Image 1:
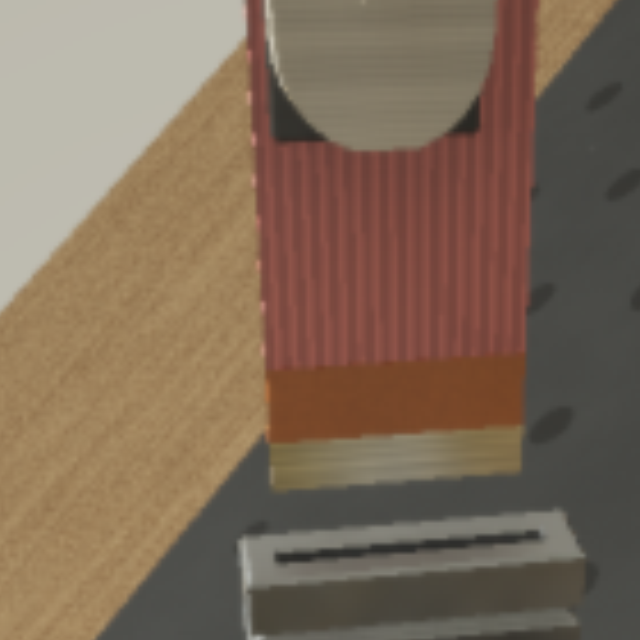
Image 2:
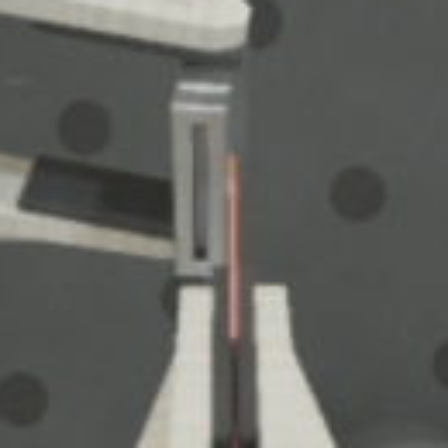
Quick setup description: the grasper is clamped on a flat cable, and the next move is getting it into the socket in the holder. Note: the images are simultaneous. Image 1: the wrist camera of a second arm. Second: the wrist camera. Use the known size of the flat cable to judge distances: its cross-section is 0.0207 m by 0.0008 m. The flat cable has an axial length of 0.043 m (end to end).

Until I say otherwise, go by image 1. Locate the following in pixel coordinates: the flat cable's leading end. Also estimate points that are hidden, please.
(397, 479)
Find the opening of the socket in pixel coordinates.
(411, 544)
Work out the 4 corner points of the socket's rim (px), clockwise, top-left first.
(276, 550), (539, 527), (544, 538), (279, 562)
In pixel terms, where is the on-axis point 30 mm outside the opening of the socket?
(413, 167)
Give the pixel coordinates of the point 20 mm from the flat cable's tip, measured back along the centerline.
(395, 229)
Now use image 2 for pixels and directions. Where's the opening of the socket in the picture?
(199, 197)
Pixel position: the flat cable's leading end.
(232, 208)
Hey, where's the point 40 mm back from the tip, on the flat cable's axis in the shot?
(234, 396)
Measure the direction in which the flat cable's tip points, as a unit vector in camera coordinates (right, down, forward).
[-0.01, -0.63, 0.77]
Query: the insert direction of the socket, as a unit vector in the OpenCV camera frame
[0.09, -0.62, 0.78]
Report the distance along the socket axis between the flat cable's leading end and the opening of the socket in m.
0.003 m
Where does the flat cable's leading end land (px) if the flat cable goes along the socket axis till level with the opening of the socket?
(234, 197)
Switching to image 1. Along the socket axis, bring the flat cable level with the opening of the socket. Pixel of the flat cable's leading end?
(397, 514)
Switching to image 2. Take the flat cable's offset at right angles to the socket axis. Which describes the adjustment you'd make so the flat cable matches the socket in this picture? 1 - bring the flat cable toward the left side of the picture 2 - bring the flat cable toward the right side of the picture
1
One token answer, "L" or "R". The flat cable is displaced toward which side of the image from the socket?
R
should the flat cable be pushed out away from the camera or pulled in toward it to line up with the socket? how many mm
pushed out away from the camera, 1 mm
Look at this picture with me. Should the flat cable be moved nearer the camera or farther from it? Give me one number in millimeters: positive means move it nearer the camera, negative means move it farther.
-1 mm
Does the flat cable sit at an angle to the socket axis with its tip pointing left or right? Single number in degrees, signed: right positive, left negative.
-5.8
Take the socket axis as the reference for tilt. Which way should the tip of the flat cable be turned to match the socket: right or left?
Right
